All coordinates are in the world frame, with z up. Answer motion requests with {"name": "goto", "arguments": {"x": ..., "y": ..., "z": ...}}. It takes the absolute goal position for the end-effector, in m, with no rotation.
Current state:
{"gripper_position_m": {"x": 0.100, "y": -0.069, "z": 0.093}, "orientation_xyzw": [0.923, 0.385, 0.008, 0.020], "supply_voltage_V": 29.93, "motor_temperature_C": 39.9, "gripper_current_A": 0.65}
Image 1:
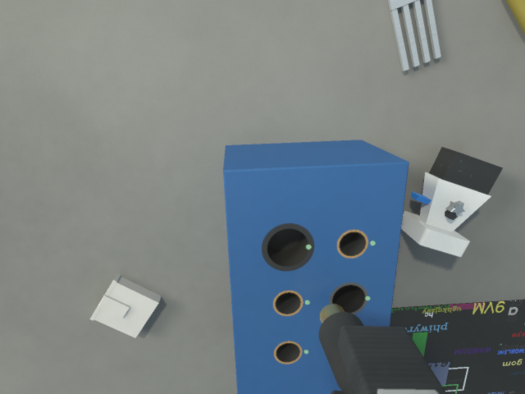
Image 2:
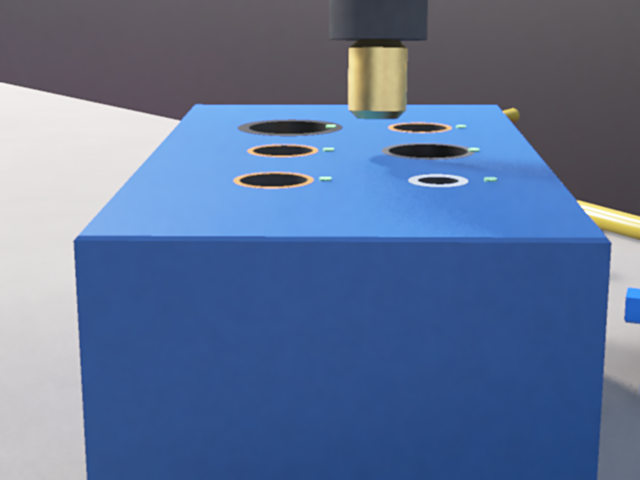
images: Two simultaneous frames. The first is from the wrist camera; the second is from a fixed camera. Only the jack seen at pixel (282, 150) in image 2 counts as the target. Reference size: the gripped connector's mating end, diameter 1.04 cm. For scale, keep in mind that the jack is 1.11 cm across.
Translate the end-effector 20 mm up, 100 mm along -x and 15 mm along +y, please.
{"name": "goto", "arguments": {"x": 0.000, "y": -0.054, "z": 0.113}}

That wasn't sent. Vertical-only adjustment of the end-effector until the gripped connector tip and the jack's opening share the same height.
{"name": "goto", "arguments": {"x": 0.100, "y": -0.069, "z": 0.087}}
